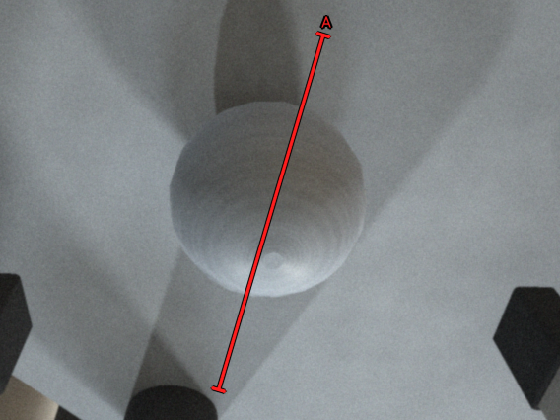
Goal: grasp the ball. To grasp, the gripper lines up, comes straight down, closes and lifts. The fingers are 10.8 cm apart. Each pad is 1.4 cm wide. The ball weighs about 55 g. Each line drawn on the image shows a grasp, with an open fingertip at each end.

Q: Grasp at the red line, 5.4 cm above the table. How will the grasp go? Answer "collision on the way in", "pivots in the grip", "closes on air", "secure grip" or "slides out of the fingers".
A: slides out of the fingers
